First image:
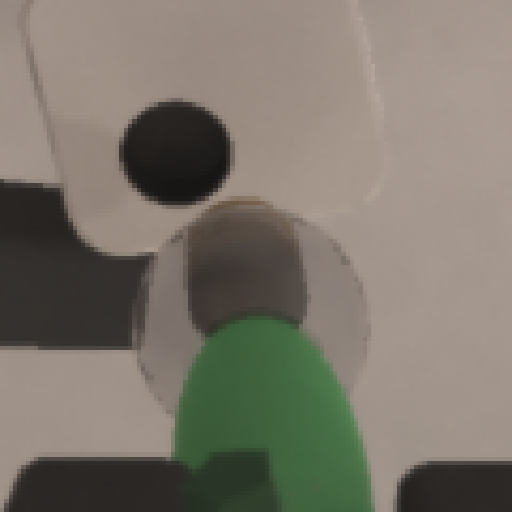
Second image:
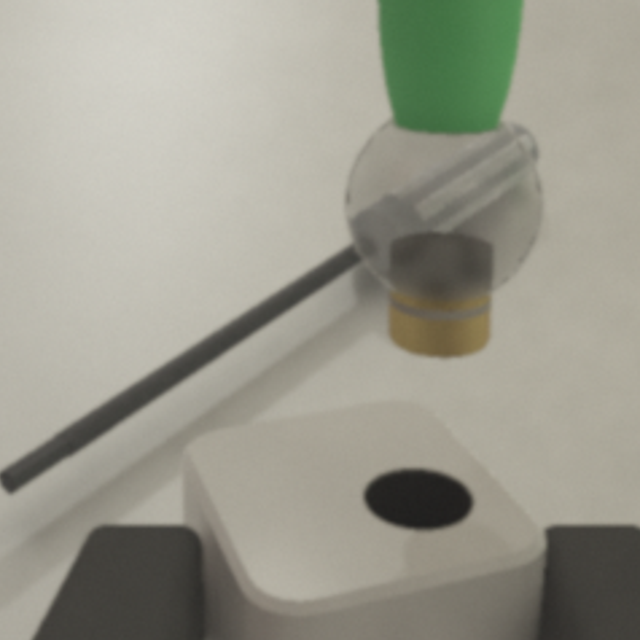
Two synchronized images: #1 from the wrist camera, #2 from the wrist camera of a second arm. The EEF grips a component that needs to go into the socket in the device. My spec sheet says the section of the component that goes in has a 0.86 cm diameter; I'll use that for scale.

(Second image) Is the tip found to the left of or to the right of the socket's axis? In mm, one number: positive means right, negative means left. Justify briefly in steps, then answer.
Tip at (439, 339), socket at (418, 497)
Gap along the axis ≈ 11.8 mm
Pushed straight in, it lands at (433, 461)
Its miss has a component of 13.4 px right
Scale that way ≈ 11.71 px/mm
Offset = 13.4 / 11.71 = 1.1 mm
Answer: +1.1
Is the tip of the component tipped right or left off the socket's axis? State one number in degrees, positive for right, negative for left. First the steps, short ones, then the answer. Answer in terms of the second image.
Tip at (439, 339)
20 mm back along its center line: (446, 109)
If it were straight, that would be at (449, 112)
The difference has a component of 2.9 px left
At about 12.41 px/mm, that's 2.9 / 12.41 = 0.2 mm
Its tail end leans asin(0.2 / 20) = 1° that way, so its tip points right
Answer: +1
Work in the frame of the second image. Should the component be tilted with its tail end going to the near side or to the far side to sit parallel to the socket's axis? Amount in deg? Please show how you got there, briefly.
Tip at (439, 339)
20 mm back along its center line: (446, 109)
If it were straight, that would be at (449, 112)
The difference has a component of 3.2 px to the far side
At about 3.02 px/mm, that's 3.2 / 3.02 = 1.1 mm
Its tail end leans asin(1.1 / 20) = 3° that way, so its tip points to the near side
Answer: Near side, 3 degrees
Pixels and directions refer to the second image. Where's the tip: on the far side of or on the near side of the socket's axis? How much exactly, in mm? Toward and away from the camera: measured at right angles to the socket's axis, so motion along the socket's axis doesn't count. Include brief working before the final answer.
The second image: tip at (439, 339), socket at (418, 497)
The first image: tip at (241, 248), socket at (176, 154)
Let g be the gap along the axis, d the offset away from the second image's camera, and s the offset to the right in the second image
s ≈ 1.1 mm
In the second image it looks 13.1 mm out along the axis: 0.84 g + 0.54 d = 13.1
In the first image it looks 5.5 mm across the axis (right is positive): 0.99 d - 0.16 s = 5.5
Solving: g = 11.9 mm, d = 5.7 mm
Answer: Far side, 5.7 mm
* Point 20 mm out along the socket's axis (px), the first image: (166, 266)
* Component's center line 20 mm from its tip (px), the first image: (258, 385)
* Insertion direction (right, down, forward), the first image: [0.01, -0.22, 0.97]
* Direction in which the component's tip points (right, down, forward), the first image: [-0.04, -0.23, 0.97]
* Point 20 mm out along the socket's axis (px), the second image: (427, 275)
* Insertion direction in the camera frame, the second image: [-0.02, 0.96, 0.28]
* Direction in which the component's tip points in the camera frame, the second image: [-0.01, 0.97, 0.22]
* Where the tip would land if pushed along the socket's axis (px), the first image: (241, 183)
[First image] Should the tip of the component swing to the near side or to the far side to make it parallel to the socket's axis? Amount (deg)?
0 degrees
